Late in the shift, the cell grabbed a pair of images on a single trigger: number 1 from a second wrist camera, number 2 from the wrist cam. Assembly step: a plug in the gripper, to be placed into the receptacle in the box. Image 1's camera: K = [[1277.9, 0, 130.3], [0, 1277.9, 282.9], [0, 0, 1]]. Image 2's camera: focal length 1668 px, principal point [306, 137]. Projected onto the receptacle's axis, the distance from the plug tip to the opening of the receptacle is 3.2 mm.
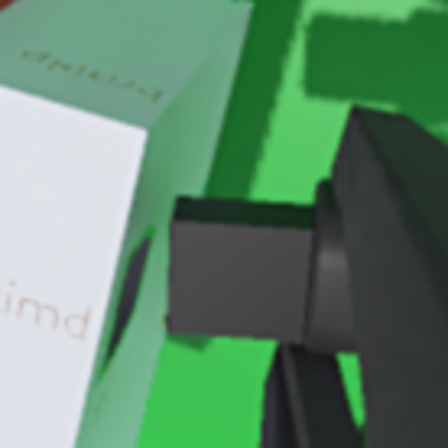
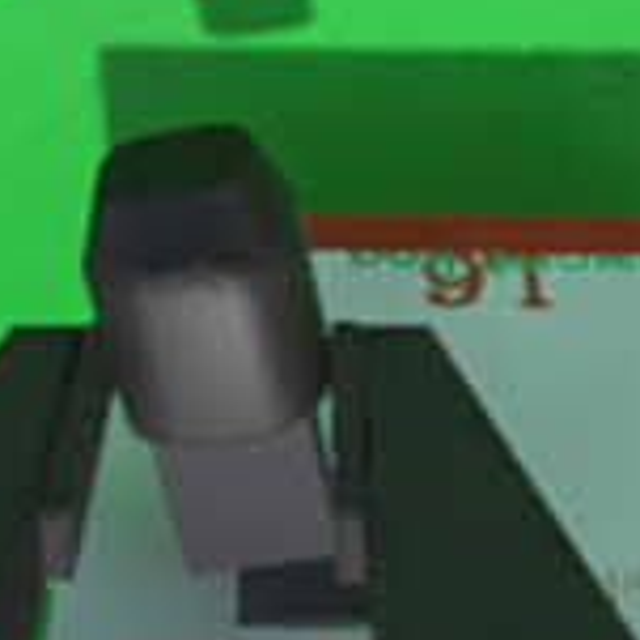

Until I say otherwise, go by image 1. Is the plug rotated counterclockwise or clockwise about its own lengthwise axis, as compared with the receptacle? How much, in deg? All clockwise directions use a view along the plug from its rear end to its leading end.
Counterclockwise, 1°

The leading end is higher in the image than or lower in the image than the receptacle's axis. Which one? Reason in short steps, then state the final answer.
Leading end at [172, 254], receptacle at [128, 295]
Gap along the axis ≈ 3.2 mm
Pushed straight in, it lands at [143, 245]
Its miss has a component of 52.4 px up in the image
Scale that way ≈ 9.57 px/mm
Offset = 52.4 / 9.57 = 5.5 mm
Answer: Higher

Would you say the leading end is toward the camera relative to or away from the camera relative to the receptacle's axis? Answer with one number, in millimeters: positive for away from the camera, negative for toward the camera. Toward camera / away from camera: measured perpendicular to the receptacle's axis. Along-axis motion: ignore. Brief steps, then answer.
Image 1: leading end at [172, 254], receptacle at [128, 295]
Image 2: leading end at [266, 522], receptacle at [330, 561]
Let g be the gap along the axis, d the offset away from image 1's camera, and s the offset downward in image 1
s ≈ -5.5 mm
In image 1 it looks 3.0 mm out along the axis: 0.99 g + 0.14 d = 3.0
In image 2 it looks 3.1 mm out along the axis: 0.63 g + 0.69 d - 0.36 s = 3.1
Solving: g = 3.2 mm, d = -1.3 mm
Answer: -1.3

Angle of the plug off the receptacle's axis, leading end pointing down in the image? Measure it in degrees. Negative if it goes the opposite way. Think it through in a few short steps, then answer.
Leading end at [172, 254]
10 mm back along its center line: [269, 261]
If it were straight, that would be at [264, 284]
The difference has a component of 23.3 px up in the image
At about 9.74 px/mm, that's 23.3 / 9.74 = 2.4 mm
Its rear end leans asin(2.4 / 10) = 14° that way, so its leading end points down in the image
Answer: 14

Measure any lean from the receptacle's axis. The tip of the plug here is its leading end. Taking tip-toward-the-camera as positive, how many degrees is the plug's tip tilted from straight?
2 degrees
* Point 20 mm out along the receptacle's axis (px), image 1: [312, 355]
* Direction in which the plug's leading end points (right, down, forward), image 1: [-0.99, -0.07, 0.10]
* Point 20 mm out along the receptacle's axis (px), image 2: [333, 391]
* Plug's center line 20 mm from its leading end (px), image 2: [215, 326]
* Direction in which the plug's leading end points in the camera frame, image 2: [0.19, 0.87, 0.46]
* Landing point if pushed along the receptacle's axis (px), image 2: [267, 547]

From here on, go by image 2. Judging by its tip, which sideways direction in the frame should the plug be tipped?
Left

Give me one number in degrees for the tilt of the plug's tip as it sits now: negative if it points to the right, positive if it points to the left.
-11°

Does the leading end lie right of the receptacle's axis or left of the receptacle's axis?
Left

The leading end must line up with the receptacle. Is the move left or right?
Right
